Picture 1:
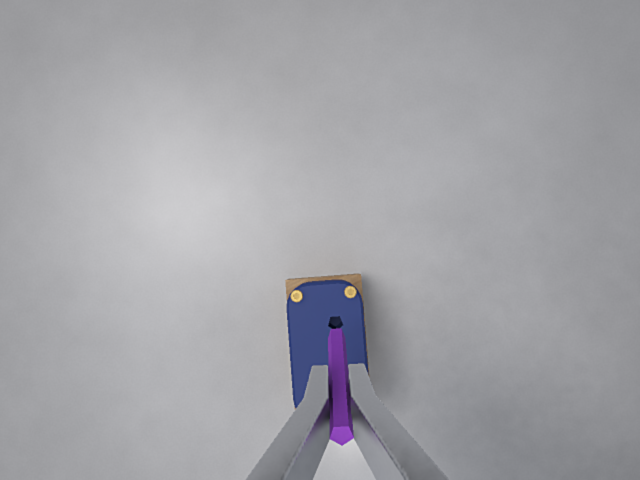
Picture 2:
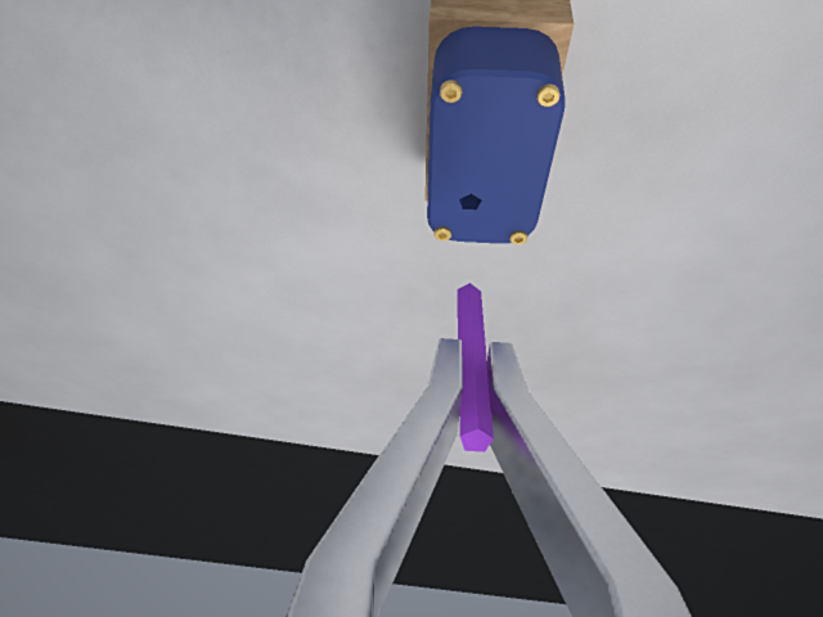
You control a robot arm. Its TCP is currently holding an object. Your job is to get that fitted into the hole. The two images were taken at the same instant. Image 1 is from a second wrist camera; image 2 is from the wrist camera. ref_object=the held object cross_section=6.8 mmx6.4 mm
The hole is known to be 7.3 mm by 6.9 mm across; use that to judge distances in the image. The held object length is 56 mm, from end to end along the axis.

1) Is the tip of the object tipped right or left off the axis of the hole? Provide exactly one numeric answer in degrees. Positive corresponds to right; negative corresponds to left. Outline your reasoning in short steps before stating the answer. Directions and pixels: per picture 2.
Tip at (468, 293)
50 mm back along its center line: (475, 420)
If it were straight, that would be at (465, 465)
The difference has a component of 8.4 px right
At about 4.57 px/mm, that's 8.4 / 4.57 = 1.8 mm
Its tail end leans asin(1.8 / 50) = 2° that way, so its tip points left
Final answer: -2
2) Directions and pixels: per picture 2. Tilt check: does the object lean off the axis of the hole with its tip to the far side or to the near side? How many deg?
far side, 20°
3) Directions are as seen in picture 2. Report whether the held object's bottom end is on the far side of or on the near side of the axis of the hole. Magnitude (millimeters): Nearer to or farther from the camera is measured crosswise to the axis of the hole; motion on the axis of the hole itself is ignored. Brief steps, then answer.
Tip at (468, 293), hole at (470, 202)
Gap along the axis ≈ 36.3 mm
Pushed straight in, it lands at (470, 202)
Its miss has a component of 0.0 px to the near side
Scale that way ≈ 2.33 px/mm
Offset = 0.0 / 2.33 = 0.0 mm
Final answer: 0.0 mm
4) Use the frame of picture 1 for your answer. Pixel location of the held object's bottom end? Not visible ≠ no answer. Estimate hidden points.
(336, 335)
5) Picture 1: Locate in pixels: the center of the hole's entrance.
(335, 323)
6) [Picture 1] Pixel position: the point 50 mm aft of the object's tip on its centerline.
(340, 421)
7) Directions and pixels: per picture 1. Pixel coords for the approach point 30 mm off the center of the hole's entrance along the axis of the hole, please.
(336, 332)
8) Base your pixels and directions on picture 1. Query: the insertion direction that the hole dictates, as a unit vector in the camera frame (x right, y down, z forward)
[0.02, 0.05, 1.00]
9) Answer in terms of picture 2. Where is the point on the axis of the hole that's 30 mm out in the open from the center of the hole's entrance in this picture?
(468, 276)
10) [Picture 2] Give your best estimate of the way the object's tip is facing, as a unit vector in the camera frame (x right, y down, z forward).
[0.05, -0.55, 0.83]
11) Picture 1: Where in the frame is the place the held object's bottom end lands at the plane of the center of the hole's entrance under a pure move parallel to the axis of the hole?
(335, 323)
